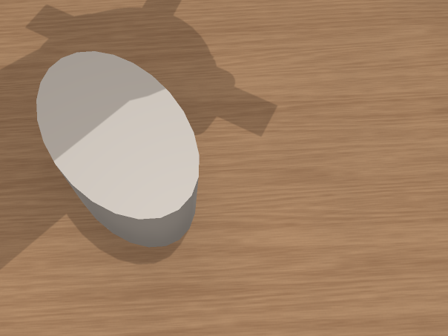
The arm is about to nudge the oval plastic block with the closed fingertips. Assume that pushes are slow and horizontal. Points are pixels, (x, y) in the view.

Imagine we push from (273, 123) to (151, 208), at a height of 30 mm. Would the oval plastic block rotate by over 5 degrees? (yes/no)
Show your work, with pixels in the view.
In the view, it goes mostly left.
The center of mass is at (122, 151). Projected to the push's height, it's at (119, 143).
The push's line passes below the center of mass.
Pushing left, below the center of mass, turns it clockwise.
Answer: yes
